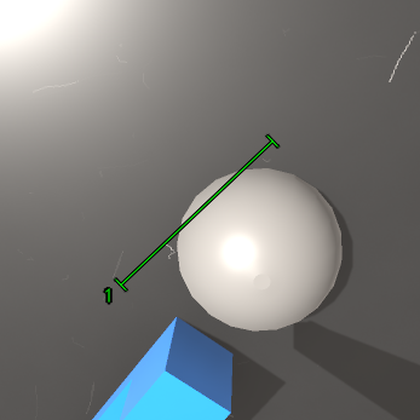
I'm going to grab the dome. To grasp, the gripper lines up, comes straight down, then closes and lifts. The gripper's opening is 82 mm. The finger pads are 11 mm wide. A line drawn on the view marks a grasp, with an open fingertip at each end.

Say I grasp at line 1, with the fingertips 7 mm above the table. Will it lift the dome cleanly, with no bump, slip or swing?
No
